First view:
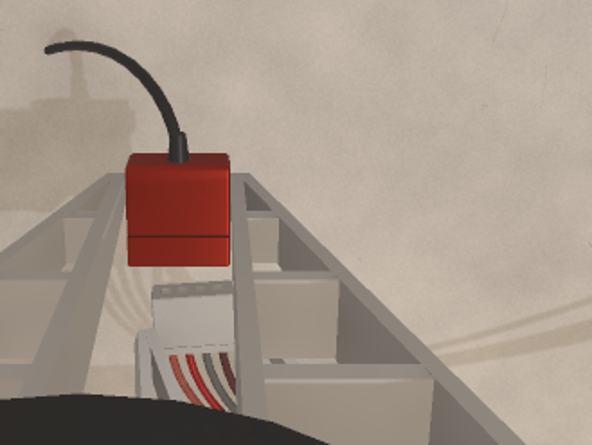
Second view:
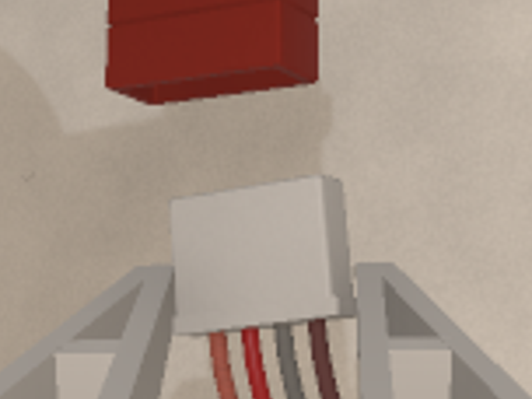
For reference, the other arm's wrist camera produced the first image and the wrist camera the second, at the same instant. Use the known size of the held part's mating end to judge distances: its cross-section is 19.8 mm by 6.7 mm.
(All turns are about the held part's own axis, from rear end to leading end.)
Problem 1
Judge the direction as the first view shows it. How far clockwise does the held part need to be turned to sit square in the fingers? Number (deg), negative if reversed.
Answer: -24

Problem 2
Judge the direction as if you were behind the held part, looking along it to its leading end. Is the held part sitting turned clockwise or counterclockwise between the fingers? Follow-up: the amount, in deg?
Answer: 24° counterclockwise
